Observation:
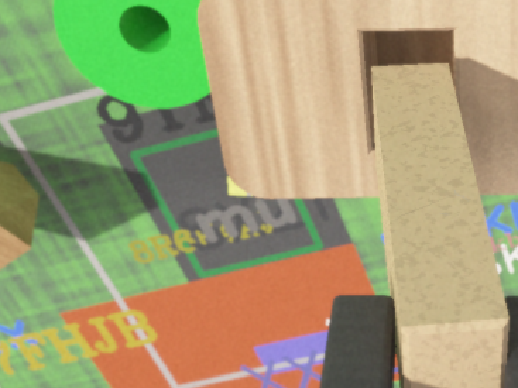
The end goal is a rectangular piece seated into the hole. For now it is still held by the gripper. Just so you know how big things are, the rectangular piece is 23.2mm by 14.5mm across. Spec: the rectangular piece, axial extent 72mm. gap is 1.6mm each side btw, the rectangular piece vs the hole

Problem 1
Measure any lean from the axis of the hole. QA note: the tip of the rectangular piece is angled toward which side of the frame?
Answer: Left

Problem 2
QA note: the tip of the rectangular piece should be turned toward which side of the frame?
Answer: Right

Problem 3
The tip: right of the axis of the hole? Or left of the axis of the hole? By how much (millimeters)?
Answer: right, 0.2 mm

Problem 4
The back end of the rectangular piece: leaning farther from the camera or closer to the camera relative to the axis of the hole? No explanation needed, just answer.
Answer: farther

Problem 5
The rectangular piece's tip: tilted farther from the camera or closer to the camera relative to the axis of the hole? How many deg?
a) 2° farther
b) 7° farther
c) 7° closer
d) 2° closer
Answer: d

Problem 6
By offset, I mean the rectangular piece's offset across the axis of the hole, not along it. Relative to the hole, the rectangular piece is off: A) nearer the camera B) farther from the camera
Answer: B

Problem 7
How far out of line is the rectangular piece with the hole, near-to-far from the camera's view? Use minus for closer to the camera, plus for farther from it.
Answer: +1.5 mm

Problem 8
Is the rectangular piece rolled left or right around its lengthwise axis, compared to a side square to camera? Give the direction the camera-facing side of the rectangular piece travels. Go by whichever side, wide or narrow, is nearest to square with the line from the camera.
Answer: right
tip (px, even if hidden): (410, 115)
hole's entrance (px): (411, 94)
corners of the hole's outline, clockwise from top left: (361, 33), (454, 31), (456, 151), (371, 152)
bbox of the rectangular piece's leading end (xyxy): [376, 65, 443, 163]
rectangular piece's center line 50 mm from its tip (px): (438, 284)
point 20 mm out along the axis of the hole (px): (407, 145)
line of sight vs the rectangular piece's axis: 32°
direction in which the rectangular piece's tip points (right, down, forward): [-0.14, -0.64, 0.76]
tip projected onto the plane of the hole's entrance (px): (411, 101)
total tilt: 7°
